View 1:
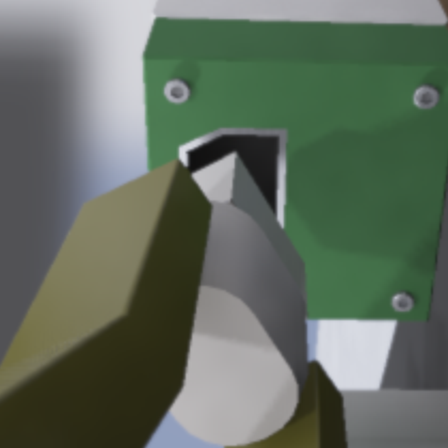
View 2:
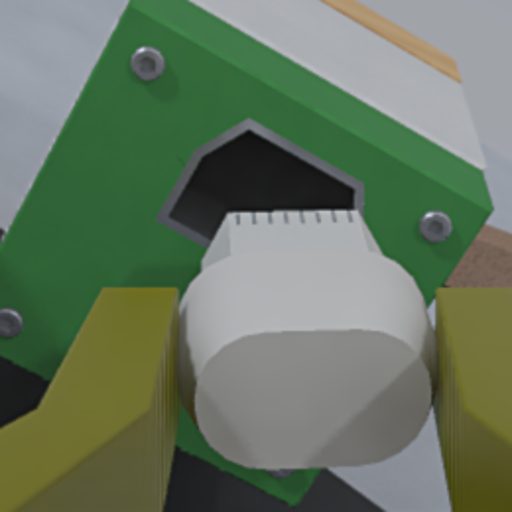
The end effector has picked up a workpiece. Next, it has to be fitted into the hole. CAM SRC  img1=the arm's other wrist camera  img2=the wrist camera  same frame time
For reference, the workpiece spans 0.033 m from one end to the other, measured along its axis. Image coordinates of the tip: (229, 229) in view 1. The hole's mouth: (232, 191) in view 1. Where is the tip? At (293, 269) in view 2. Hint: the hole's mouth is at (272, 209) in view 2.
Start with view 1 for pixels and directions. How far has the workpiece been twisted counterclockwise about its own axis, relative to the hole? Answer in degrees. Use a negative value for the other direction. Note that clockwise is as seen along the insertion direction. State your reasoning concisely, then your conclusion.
Across its tip, its midline runs from (187, 249) to (271, 208)
Matched to the hole, that would run from (180, 228) to (277, 230)
So it's rolled about 30° counterclockwise
=> 30
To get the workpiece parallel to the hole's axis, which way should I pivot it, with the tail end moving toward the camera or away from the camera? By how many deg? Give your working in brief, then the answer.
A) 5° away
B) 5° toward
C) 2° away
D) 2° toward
Tip at (229, 229)
30 mm back along its center line: (216, 352)
If it were straight, that would be at (217, 370)
The difference has a component of 17.4 px toward the camera
At about 6.37 px/mm, that's 17.4 / 6.37 = 2.7 mm
Its tail end leans asin(2.7 / 30) = 5° that way, so its tip points away from the camera
=> A
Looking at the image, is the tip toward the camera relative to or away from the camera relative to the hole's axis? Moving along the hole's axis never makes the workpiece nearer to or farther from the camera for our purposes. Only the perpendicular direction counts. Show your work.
View 1: tip at (229, 229), hole at (232, 191)
View 2: tip at (293, 269), hole at (272, 209)
Let g be the gap along the axis, d the offset away from view 1's camera, and s the offset to the right in view 1
s ≈ -0.1 mm
In view 1 it looks 5.7 mm out along the axis: 0.53 g + 0.85 d = 5.7
In view 2 it looks 6.7 mm out along the axis: 0.32 g - 0.44 d + 0.84 s = 6.7
Solving: g = 16.4 mm, d = -3.5 mm
=> Toward
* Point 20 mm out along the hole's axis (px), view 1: (226, 262)
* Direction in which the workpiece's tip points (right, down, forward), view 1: [-0.02, -0.38, 0.92]
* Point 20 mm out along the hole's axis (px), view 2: (266, 264)
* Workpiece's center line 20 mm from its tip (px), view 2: (304, 343)
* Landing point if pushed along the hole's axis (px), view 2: (295, 223)
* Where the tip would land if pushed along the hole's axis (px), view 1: (233, 173)
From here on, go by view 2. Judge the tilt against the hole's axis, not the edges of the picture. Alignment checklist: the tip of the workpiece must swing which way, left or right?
right
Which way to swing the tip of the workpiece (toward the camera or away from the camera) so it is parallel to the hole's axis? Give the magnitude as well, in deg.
2° away
